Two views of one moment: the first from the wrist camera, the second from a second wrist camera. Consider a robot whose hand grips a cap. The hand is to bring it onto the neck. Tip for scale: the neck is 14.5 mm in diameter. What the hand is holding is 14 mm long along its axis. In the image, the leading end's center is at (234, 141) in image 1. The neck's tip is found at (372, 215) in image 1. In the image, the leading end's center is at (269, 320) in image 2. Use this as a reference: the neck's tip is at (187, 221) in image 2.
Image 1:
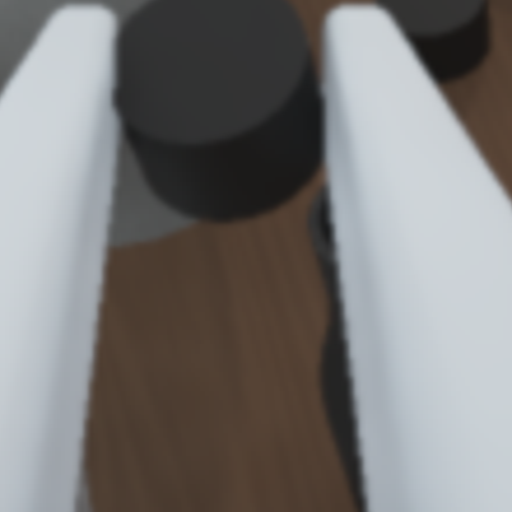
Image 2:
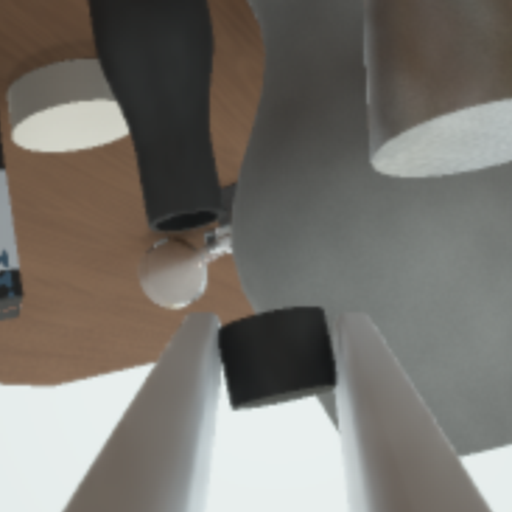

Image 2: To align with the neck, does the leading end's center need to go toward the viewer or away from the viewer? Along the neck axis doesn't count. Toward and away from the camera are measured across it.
away

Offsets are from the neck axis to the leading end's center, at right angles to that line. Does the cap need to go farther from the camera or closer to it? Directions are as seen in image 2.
Farther from the camera, by 4.1 mm.

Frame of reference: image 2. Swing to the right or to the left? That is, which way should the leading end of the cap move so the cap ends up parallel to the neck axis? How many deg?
1° right

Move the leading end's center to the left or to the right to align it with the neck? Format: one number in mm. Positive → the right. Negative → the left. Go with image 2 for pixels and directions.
-11.2

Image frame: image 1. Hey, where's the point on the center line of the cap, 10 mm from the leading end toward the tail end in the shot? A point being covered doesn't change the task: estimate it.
(213, 82)

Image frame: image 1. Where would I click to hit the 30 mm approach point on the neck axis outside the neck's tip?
(331, 43)

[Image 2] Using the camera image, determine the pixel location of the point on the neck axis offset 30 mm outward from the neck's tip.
(217, 382)

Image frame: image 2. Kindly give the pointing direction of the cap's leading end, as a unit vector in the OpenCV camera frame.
[-0.21, -0.97, 0.14]

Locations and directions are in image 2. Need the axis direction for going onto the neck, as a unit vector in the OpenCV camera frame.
[-0.20, -0.97, 0.12]

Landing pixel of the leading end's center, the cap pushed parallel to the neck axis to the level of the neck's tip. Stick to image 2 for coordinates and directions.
(246, 204)

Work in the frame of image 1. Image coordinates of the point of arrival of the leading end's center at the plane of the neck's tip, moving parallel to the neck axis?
(272, 256)
